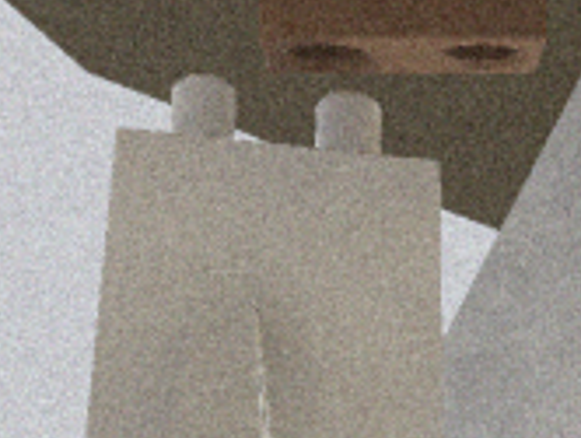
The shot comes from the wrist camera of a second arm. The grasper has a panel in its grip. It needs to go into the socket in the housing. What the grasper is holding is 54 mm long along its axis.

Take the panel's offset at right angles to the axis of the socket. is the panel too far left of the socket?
yes
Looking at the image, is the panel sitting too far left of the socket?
Yes
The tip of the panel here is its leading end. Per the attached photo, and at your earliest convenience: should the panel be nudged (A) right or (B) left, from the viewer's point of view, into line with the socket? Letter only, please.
A
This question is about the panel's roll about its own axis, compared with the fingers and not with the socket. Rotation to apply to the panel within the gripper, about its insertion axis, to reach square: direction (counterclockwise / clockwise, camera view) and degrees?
counterclockwise, 16°
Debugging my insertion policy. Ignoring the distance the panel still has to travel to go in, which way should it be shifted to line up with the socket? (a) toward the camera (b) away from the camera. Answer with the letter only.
a
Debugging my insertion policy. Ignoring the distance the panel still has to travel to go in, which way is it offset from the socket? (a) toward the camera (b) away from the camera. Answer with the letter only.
b
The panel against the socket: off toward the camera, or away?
away
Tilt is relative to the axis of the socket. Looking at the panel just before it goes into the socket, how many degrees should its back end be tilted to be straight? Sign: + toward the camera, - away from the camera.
-19°
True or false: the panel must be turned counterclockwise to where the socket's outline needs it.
True
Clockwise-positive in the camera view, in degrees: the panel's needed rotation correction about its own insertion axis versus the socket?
-11°
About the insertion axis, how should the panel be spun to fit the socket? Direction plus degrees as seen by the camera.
CCW 11°
